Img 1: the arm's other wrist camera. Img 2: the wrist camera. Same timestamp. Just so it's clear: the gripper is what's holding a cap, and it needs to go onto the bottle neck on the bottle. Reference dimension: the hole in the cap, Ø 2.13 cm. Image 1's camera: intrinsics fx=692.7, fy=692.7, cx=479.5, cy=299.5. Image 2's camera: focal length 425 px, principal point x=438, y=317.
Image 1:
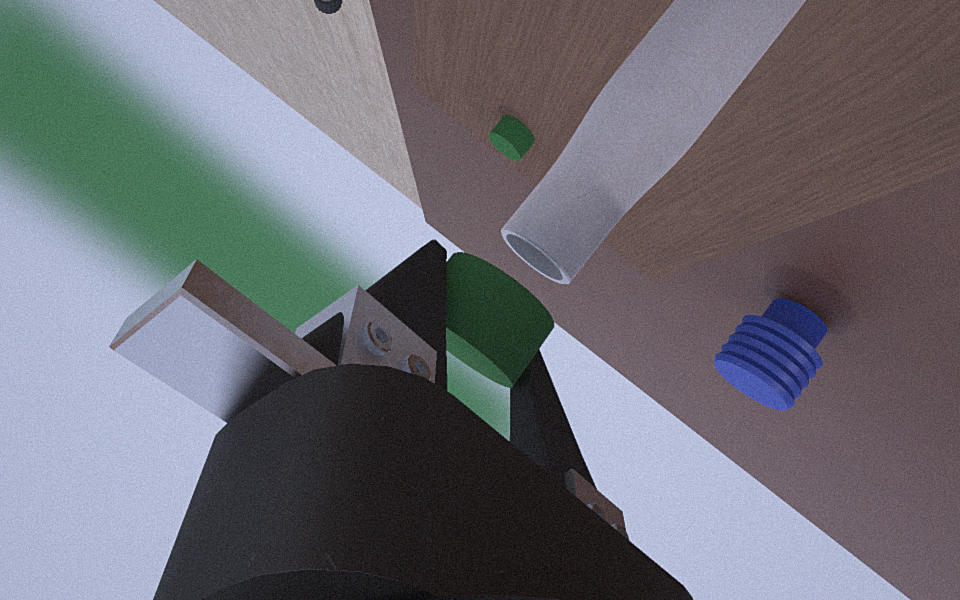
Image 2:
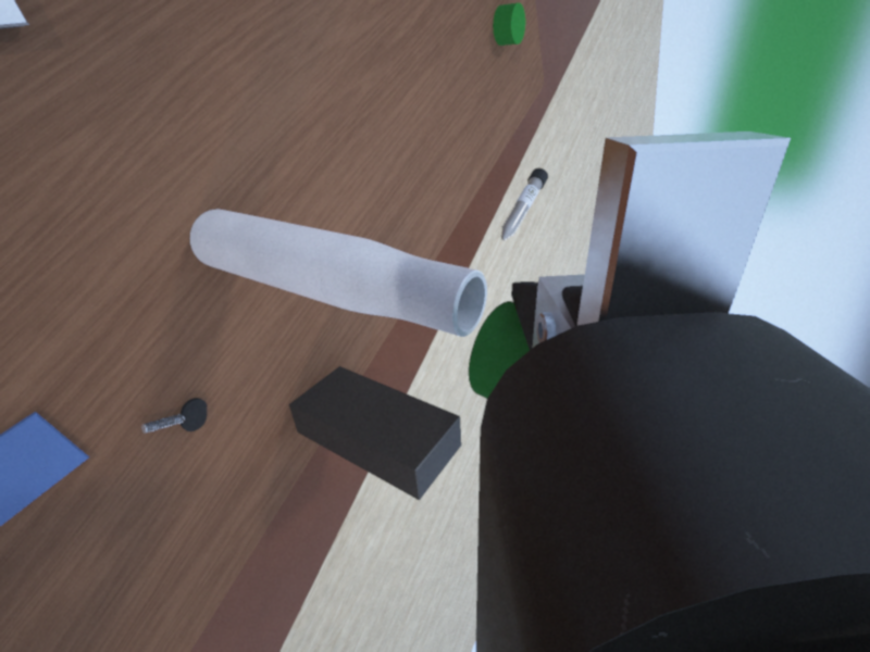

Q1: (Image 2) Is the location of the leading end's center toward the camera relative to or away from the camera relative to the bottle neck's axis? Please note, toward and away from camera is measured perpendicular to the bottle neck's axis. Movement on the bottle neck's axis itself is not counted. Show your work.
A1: Image 2: leading end at x=496, y=348, bottle neck at x=471, y=304
Image 1: leading end at x=502, y=291, bottle neck at x=534, y=257
Let g be the gap along the axis, d the offset away from image 2's camera, and s the offset downward in image 2
s ≈ 9.7 mm
In image 2 it looks 9.1 mm out along the axis: 0.9 g + 0.43 d - 0.02 s = 9.1
In image 1 it looks -0.7 mm across the axis (right is positive): -0.9 d - 0.43 s = -0.7
Solving: g = 12.2 mm, d = -3.9 mm
=> toward

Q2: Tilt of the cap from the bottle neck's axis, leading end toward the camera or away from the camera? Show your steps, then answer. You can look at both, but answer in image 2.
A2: Leading end at x=496, y=348
10 mm back along its center line: x=530, y=361
If it were straight, that would be at x=532, y=359
The difference has a component of 0.9 px toward the camera
At about 1.17 px/mm, that's 0.9 / 1.17 = 0.8 mm
Its tail end leans asin(0.8 / 10) = 5° that way, so its leading end points away from the camera
=> away

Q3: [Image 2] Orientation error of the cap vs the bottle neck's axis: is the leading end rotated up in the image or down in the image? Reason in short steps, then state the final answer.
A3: Leading end at x=496, y=348
10 mm back along its center line: x=530, y=361
If it were straight, that would be at x=532, y=359
The difference has a component of 2.3 px down in the image
At about 4.0 px/mm, that's 2.3 / 4.0 = 0.6 mm
Its tail end leans asin(0.6 / 10) = 3° that way, so its leading end points up in the image
=> up
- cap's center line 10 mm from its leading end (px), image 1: x=474, y=329
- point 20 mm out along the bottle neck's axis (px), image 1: x=478, y=326
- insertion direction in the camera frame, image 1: [0.62, -0.77, 0.14]
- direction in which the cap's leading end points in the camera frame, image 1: [0.58, -0.78, 0.22]
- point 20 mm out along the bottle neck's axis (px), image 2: x=538, y=321
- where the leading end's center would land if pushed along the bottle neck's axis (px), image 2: x=456, y=336
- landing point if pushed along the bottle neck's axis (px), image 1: x=538, y=246

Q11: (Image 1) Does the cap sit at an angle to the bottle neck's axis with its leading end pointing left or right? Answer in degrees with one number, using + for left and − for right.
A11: 3

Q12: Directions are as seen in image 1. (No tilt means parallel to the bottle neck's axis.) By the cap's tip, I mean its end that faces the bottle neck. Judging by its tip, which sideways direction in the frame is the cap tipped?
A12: Left
